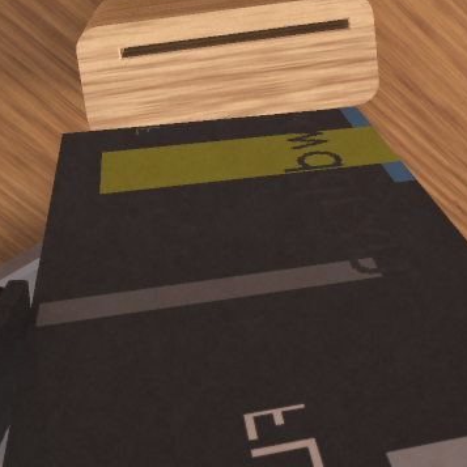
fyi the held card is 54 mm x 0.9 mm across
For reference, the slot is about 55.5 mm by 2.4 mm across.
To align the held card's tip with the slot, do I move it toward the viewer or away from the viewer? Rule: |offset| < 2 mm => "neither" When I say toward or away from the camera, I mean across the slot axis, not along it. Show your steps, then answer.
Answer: Tip at (215,121), slot at (236,38)
Gap along the axis ≈ 45.1 mm
Pushed straight in, it lands at (210,55)
Its miss has a component of 12.9 px away from the viewer
Scale that way ≈ 4.0 px/mm
Offset = 12.9 / 4.0 = 3.2 mm
Answer: toward

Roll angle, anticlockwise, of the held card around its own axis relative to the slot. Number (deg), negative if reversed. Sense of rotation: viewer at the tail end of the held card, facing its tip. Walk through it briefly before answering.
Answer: Across its tip, its midline runs from (70,134) to (349,109)
Matched to the slot, that would run from (72,146) to (348,97)
So it's rolled about 5° clockwise
Answer: -5

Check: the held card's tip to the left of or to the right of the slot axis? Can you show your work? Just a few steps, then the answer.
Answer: Tip at (215,121), slot at (236,38)
Gap along the axis ≈ 45.1 mm
Pushed straight in, it lands at (210,55)
Its miss has a component of 28.1 px to the left
Scale that way ≈ 4.16 px/mm
Offset = 28.1 / 4.16 = 6.8 mm
Answer: left
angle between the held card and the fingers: 13 degrees
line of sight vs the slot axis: 15 degrees
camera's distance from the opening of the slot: 18.6 cm
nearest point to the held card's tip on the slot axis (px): (249,98)
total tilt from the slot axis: 6 degrees
